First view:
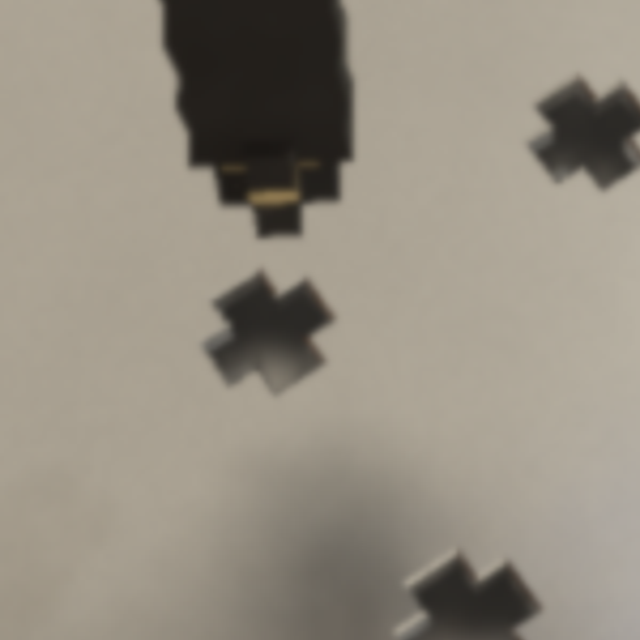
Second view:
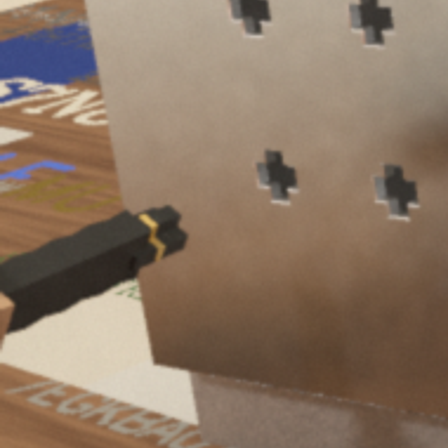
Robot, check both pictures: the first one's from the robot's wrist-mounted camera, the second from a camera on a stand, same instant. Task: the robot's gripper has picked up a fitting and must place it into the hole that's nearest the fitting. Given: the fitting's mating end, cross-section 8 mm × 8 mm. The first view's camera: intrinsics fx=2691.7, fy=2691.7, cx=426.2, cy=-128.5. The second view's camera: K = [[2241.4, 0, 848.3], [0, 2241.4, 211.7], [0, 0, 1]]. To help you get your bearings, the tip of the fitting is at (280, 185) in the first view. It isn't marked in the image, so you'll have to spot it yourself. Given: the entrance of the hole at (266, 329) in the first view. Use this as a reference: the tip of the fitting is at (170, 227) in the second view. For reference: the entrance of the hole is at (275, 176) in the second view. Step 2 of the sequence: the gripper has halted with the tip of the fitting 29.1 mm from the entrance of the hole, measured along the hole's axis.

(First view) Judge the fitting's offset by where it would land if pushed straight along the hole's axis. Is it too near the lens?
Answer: Yes
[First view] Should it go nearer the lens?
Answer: No
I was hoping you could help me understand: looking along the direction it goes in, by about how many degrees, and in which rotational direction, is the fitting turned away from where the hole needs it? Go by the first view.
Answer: 32° clockwise
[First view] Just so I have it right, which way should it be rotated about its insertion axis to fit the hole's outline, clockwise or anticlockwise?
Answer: Anticlockwise
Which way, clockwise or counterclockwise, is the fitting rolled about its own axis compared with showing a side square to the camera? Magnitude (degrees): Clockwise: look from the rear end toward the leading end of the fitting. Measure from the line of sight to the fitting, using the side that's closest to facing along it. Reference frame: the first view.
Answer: clockwise, 8 deg
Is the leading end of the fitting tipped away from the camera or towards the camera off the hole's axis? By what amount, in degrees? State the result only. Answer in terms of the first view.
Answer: 0 deg
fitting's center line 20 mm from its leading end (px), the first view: (257, 30)
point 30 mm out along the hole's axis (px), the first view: (233, 139)
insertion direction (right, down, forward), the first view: [0.02, 0.56, 0.83]
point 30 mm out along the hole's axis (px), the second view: (148, 231)
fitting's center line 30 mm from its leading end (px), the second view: (25, 290)
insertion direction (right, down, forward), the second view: [0.49, -0.31, 0.81]
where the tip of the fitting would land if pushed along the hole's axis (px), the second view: (293, 173)
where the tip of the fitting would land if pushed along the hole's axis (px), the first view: (307, 366)
